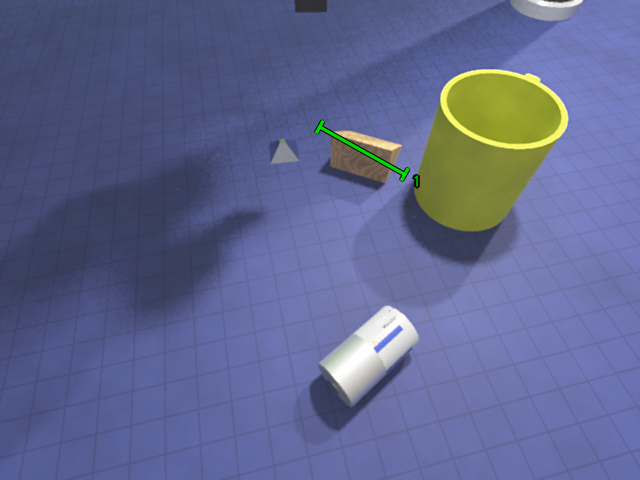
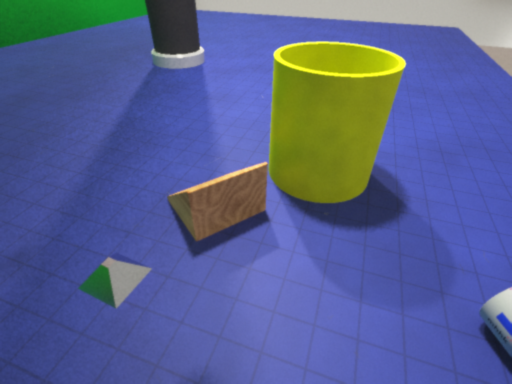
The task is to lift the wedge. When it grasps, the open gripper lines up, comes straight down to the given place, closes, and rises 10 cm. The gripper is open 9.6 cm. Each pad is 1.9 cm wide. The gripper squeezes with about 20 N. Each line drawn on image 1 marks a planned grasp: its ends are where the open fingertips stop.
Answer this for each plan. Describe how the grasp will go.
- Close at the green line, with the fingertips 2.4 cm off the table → A finger hits the mug on the way in.
